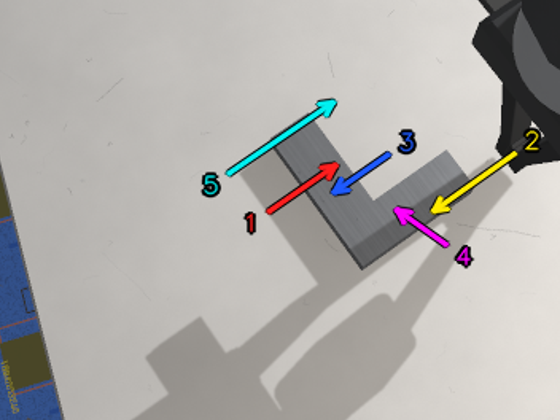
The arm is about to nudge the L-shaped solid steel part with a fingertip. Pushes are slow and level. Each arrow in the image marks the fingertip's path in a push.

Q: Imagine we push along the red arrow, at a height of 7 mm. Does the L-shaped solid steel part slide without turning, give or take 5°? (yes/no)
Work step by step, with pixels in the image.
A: The push goes from (269, 211) to (335, 165).
In the image, it goes mostly right.
The center of mass is at (366, 193).
The push's line passes above the center of mass.
Pushing right, above the center of mass, turns it clockwise.
Answer: no
